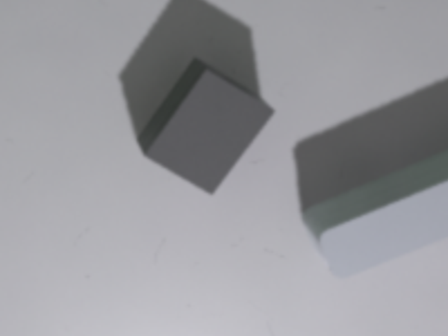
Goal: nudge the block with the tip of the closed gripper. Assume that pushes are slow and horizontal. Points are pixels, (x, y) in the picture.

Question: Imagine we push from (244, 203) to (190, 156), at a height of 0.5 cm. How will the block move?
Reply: It slides, and turns clockwise by about 45° (seen from above).
